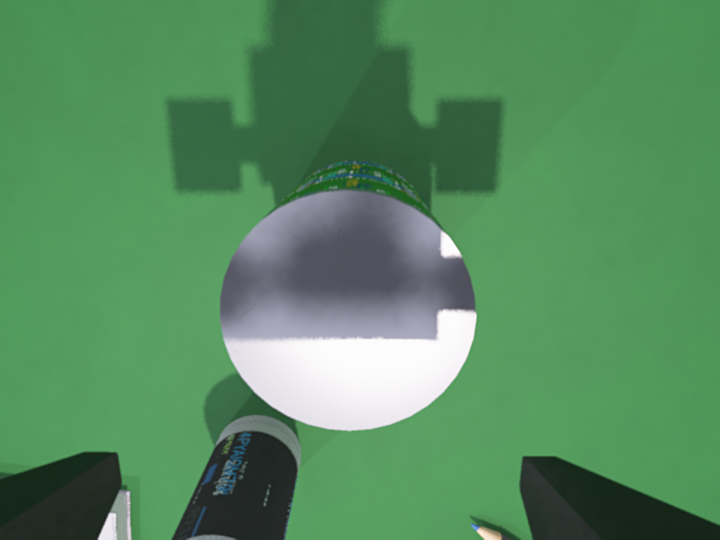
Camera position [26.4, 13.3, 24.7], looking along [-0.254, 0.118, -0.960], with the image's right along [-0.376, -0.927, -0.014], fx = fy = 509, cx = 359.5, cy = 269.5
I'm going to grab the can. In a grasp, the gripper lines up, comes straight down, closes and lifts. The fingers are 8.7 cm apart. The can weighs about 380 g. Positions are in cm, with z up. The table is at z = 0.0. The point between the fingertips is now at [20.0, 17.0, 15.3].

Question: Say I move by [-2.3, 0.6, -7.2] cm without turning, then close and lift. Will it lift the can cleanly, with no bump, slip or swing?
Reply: No

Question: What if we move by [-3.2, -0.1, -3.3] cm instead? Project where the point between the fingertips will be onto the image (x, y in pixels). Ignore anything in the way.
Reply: [374, 480]

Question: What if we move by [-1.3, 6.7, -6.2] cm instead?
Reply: [177, 442]

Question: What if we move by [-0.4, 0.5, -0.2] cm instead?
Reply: [306, 482]
